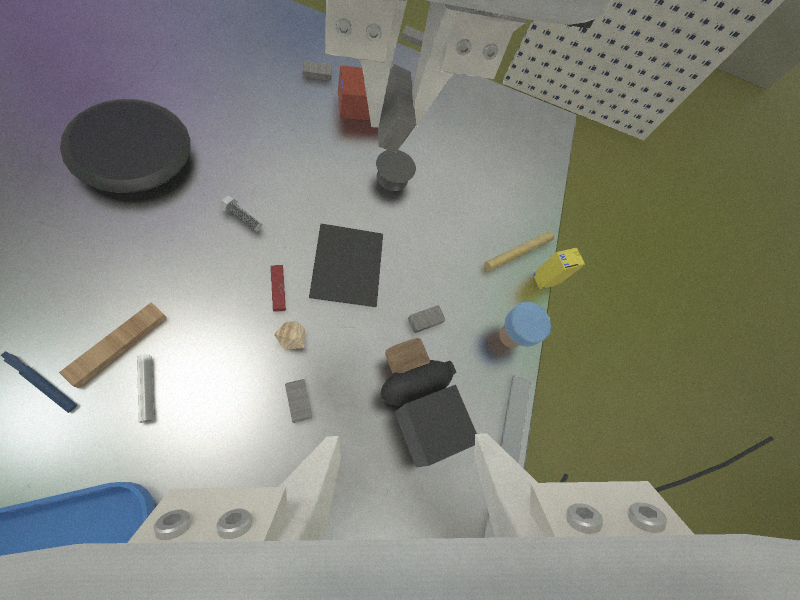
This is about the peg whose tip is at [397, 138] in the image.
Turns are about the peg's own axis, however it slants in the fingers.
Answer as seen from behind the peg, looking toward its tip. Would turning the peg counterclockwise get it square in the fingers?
No

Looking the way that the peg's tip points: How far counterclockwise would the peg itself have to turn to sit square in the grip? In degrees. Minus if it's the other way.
-17.9

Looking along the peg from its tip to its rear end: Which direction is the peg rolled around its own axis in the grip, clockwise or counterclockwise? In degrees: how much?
Clockwise, 17.9°

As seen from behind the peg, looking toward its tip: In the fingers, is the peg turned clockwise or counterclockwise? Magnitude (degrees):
Counterclockwise, 17.9°
